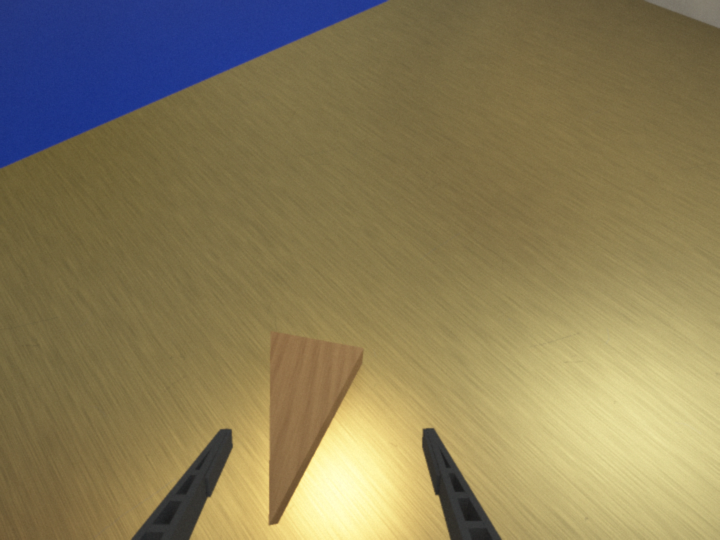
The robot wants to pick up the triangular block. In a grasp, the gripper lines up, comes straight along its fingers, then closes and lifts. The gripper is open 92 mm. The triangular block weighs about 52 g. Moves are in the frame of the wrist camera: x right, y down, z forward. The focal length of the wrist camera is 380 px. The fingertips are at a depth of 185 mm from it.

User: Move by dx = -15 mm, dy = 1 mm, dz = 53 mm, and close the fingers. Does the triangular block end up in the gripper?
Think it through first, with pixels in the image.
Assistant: Open fingertips: [237, 402] and [385, 402]
Their height above the table: 9 mm
Way in: clear.
The fingers overlap it by 34 mm from their tips.
Width at the pads: 41 mm
Once gripped, the pads press on it about 15° from head-on.
Weight: about 52 g
Center of mass: [305, 398]
The pads can hold that.
Answer: Yes

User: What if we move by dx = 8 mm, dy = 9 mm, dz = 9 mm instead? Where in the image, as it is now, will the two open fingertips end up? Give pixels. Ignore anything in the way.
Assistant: [253, 448] and [433, 447]

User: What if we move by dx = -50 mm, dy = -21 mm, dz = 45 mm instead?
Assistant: [174, 369] and [327, 369]

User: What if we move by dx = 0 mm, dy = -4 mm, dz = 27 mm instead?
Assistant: [249, 409] and [414, 409]

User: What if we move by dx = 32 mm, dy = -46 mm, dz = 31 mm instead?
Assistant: [306, 331] and [468, 332]
